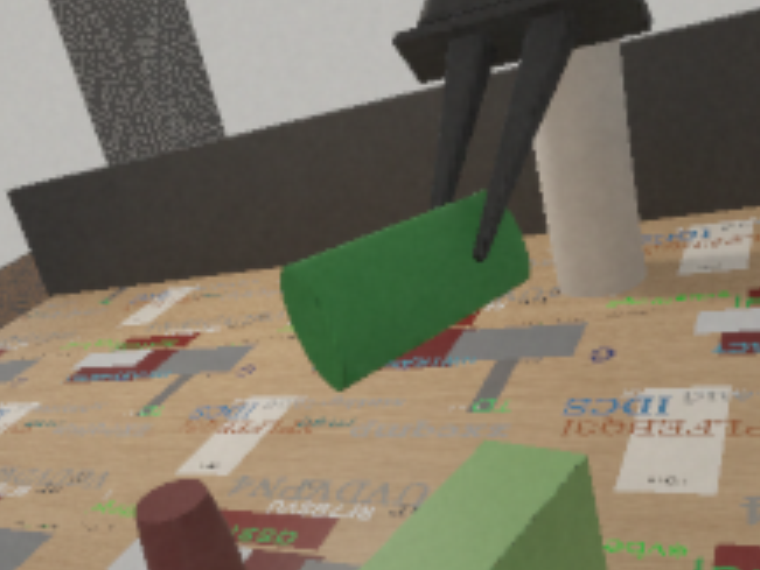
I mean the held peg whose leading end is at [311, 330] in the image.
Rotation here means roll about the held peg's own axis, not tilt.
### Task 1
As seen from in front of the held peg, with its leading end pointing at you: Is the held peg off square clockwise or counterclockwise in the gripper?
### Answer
Counterclockwise

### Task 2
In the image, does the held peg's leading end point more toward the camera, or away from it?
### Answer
Toward

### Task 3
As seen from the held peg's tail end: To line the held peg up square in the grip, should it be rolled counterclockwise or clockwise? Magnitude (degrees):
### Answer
19° counterclockwise

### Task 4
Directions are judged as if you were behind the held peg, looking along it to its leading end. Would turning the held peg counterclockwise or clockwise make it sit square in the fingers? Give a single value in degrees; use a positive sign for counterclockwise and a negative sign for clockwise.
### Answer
19
